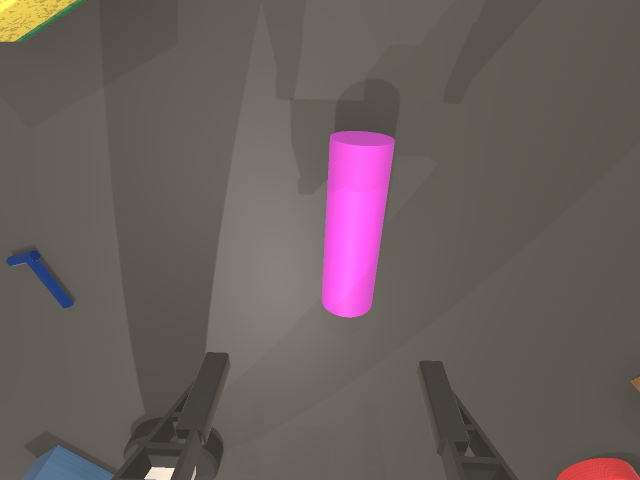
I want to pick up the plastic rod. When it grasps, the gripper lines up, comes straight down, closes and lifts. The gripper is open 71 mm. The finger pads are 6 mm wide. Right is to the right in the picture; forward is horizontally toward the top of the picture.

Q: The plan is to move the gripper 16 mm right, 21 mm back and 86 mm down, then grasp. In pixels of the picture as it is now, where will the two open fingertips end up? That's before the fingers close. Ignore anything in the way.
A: (295, 276) and (410, 280)

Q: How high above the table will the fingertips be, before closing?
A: 20 mm

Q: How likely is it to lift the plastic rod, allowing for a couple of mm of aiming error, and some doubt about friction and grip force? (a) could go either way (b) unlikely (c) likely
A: a

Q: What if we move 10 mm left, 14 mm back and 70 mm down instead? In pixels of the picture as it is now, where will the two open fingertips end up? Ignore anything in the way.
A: (247, 281) and (370, 286)

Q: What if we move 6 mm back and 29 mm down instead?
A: (247, 320) and (401, 325)
